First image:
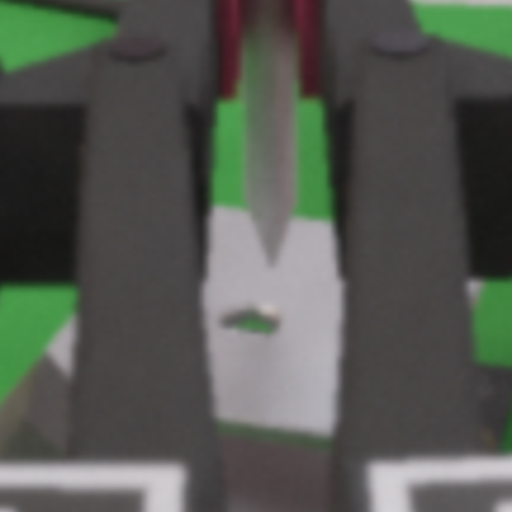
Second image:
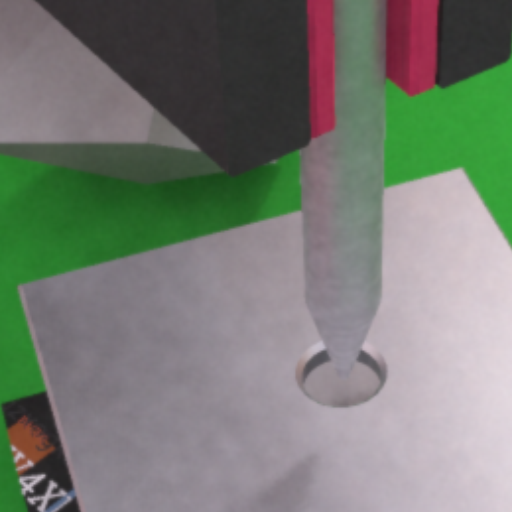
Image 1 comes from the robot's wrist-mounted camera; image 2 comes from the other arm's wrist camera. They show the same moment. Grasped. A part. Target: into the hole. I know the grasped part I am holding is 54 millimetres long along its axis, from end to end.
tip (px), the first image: [272, 266]
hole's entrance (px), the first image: [250, 320]
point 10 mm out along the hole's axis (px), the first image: [253, 243]
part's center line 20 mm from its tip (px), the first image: [269, 111]
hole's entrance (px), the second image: [341, 371]
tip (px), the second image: [343, 375]
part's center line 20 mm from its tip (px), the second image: [342, 181]
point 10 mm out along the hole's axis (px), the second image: [337, 291]
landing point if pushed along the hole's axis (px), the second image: [345, 415]
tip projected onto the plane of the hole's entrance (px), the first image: [270, 303]
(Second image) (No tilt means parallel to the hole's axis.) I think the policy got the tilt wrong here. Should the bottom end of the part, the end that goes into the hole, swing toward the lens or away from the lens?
away
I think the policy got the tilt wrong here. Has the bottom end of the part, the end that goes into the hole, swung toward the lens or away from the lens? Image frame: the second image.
toward
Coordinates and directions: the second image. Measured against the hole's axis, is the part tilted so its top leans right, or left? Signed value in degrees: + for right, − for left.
1.5
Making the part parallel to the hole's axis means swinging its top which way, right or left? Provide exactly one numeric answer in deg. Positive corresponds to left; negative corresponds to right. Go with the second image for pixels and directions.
1.5
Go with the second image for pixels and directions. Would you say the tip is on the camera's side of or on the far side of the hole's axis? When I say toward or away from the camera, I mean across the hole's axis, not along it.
camera's side
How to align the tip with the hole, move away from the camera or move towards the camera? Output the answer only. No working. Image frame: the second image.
away
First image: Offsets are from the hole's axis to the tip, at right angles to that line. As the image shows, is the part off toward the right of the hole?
Yes
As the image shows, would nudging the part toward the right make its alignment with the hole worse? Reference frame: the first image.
Yes
